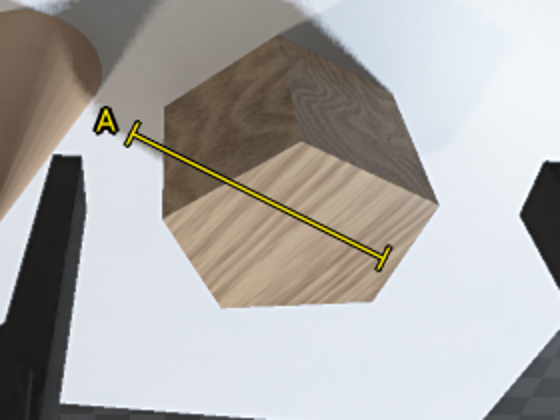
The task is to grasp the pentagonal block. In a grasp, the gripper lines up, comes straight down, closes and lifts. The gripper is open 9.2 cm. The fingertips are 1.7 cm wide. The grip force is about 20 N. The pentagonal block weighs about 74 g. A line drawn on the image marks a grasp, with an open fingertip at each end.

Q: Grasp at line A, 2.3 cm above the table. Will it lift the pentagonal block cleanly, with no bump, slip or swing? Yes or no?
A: Yes
